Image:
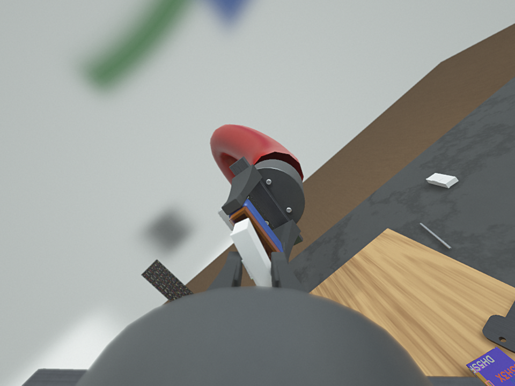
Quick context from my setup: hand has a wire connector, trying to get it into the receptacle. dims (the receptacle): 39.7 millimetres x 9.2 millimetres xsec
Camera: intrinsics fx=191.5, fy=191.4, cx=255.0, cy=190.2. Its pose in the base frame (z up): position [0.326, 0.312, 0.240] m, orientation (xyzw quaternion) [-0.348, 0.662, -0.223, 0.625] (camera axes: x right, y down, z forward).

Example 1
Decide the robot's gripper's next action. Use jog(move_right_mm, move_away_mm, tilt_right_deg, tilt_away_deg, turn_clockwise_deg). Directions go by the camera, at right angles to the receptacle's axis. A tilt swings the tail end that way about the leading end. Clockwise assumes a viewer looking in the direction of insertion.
jog(0.1, -0.1, 0, 0, -10)

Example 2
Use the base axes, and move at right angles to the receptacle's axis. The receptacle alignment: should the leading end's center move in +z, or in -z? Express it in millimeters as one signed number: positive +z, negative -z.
0

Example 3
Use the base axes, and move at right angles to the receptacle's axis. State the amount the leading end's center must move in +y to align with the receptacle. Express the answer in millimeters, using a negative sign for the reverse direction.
0

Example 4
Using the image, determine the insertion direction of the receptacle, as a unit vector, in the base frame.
[1.00, 0.00, 0.02]

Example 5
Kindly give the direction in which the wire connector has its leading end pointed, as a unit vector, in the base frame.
[1.00, 0.00, 0.02]

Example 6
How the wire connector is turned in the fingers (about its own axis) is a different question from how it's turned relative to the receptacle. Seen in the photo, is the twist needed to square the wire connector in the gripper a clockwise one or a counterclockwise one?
It's a clockwise twist.

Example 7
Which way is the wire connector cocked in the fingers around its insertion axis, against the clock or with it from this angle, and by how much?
Against the clock, 26°

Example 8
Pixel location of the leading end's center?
(256, 249)

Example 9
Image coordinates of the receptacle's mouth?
(256, 240)

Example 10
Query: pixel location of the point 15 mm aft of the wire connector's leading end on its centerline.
(256, 263)

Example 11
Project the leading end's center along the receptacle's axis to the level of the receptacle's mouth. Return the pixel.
(256, 240)

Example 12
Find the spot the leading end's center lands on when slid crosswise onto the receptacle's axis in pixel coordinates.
(256, 249)

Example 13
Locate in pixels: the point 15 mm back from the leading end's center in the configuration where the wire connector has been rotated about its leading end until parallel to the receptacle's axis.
(256, 263)
